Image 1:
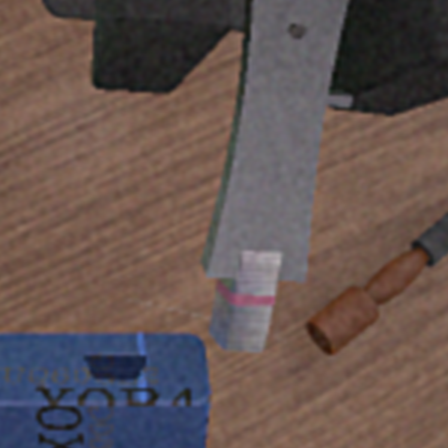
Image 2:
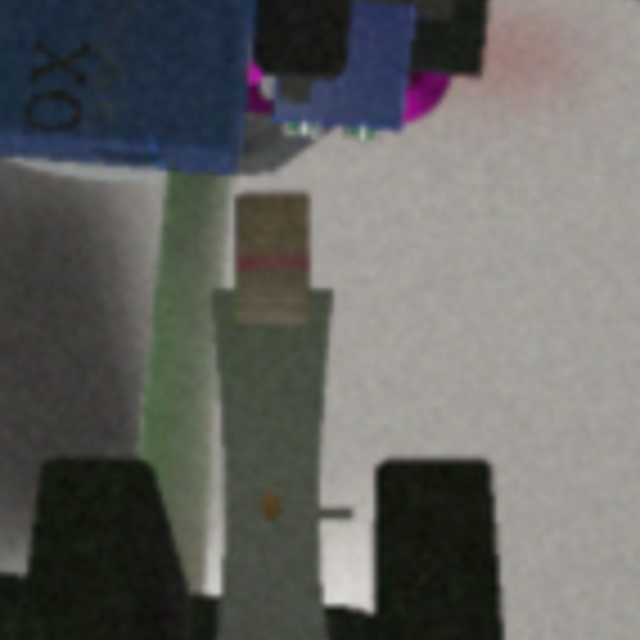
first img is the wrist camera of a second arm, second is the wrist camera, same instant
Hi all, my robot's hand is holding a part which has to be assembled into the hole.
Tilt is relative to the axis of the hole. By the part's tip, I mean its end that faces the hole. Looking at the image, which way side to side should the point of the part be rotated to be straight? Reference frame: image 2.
Right

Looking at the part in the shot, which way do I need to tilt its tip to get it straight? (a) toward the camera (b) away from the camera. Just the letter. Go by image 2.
a

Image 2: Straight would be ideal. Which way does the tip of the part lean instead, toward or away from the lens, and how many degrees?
Away from the lens, 7°

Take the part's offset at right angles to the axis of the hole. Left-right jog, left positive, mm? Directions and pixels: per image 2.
12.8 mm

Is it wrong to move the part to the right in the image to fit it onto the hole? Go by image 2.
Yes
